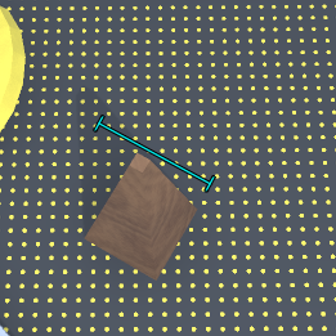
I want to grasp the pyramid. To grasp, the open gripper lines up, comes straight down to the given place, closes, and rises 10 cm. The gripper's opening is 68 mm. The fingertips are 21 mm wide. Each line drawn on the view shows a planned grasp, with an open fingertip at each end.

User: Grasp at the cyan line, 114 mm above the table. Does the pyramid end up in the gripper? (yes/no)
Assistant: yes
